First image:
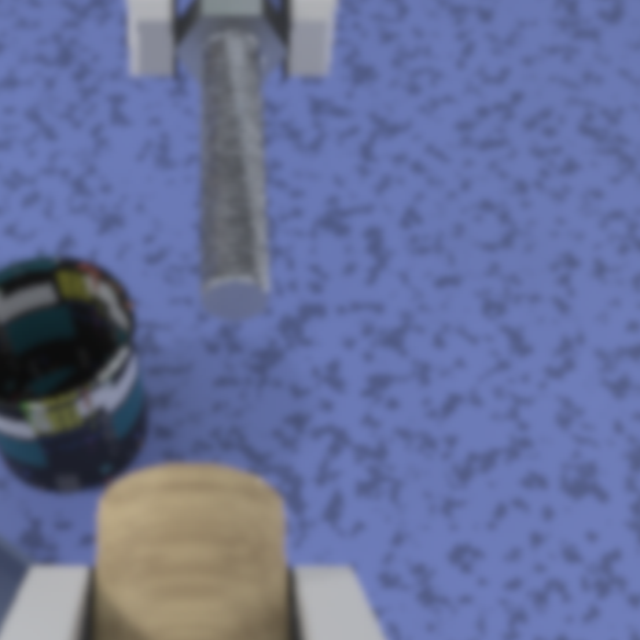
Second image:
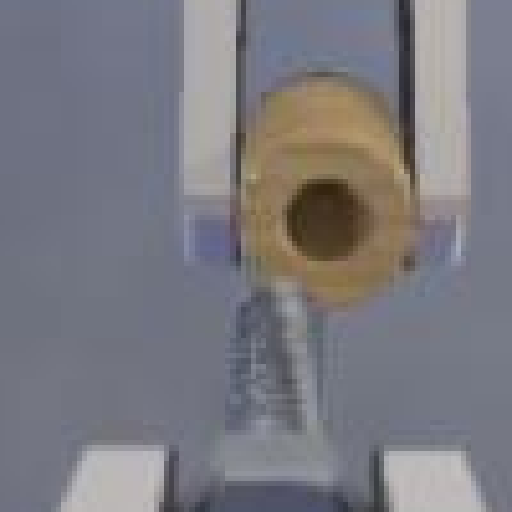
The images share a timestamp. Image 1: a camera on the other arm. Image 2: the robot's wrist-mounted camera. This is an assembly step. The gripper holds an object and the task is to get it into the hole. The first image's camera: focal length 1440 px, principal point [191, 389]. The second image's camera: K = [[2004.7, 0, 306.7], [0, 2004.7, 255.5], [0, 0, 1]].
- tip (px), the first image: [234, 301]
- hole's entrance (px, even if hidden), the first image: [191, 508]
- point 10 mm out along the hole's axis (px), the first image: [191, 423]
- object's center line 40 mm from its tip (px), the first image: [231, 52]
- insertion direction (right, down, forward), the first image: [0.00, 0.83, -0.56]
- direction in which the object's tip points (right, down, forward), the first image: [-0.01, 0.82, -0.57]
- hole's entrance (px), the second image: [326, 224]
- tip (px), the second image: [278, 318]
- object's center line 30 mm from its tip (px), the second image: [275, 455]
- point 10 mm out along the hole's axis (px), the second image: [328, 253]
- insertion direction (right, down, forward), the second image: [-0.01, -0.30, 0.95]
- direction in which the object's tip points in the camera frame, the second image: [0.00, -0.32, 0.95]
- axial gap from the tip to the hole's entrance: 26.7 mm
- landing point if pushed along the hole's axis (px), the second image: [279, 232]
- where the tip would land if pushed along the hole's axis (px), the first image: [239, 513]

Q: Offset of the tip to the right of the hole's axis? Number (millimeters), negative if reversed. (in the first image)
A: 4.8

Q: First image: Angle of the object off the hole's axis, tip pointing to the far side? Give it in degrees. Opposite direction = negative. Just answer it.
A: -1

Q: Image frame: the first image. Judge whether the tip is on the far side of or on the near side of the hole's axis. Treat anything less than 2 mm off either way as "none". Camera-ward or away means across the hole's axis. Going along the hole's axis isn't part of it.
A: none

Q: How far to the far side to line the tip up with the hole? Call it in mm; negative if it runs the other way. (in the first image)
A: -1.0

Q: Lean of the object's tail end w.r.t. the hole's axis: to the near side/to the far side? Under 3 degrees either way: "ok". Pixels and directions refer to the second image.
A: ok
